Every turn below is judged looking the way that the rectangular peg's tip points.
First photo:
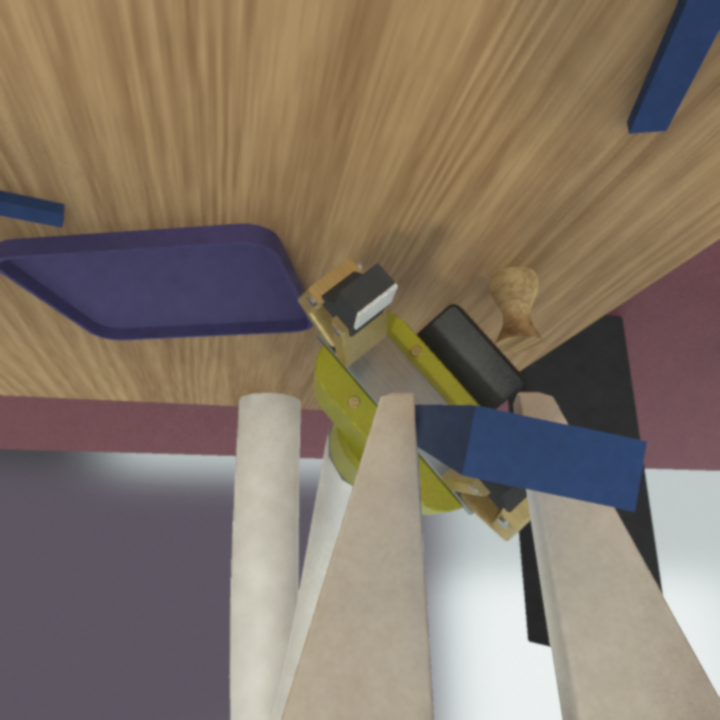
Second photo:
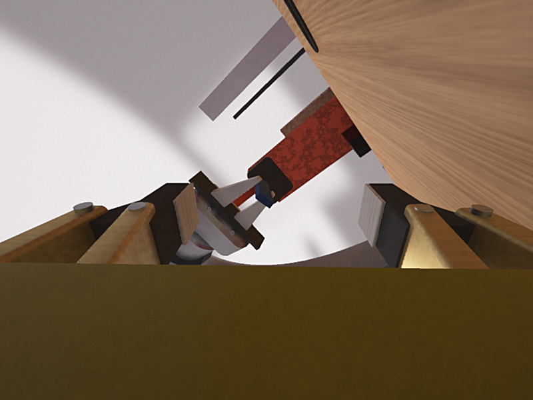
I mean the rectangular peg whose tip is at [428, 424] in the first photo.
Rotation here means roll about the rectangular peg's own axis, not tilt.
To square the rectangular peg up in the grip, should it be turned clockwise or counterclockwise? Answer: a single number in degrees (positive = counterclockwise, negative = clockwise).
12

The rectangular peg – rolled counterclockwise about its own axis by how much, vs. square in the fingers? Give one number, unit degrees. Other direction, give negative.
-12
